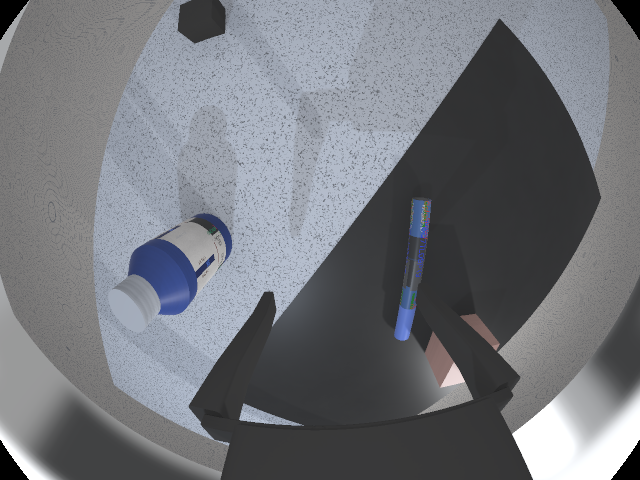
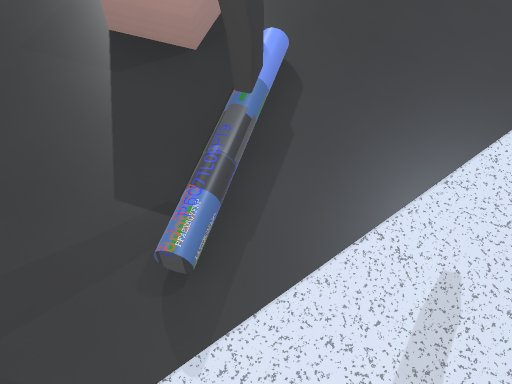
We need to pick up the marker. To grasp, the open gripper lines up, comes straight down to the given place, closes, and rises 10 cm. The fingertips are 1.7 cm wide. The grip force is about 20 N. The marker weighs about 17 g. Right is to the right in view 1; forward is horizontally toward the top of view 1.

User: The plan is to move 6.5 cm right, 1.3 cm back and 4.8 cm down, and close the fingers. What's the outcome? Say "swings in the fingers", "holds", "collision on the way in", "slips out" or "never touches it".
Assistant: holds

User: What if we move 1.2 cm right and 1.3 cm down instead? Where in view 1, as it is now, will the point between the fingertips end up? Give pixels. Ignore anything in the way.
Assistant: (362, 288)

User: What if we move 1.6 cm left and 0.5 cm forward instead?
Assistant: (323, 293)
